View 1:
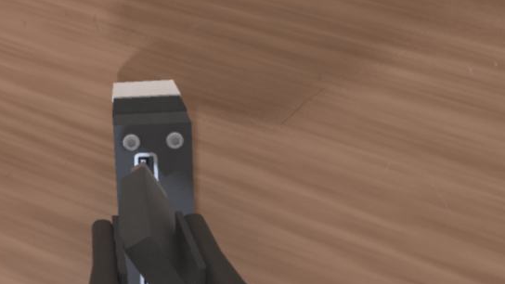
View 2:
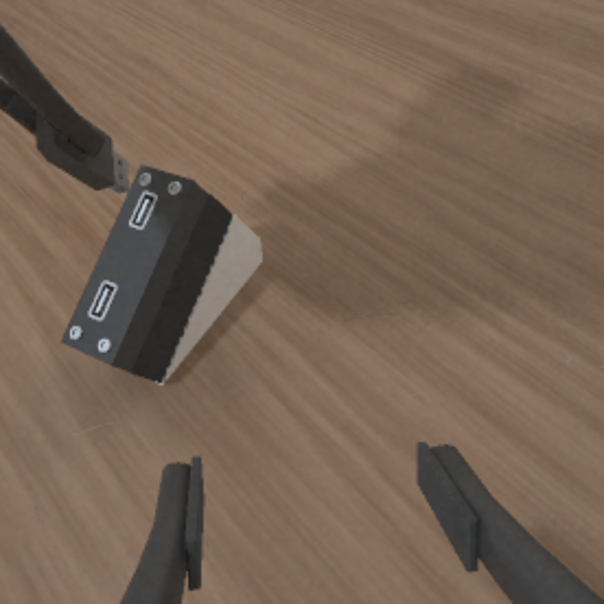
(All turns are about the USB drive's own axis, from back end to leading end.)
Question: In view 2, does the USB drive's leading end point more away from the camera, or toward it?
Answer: away
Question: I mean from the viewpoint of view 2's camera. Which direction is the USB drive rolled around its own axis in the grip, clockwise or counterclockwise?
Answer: counterclockwise
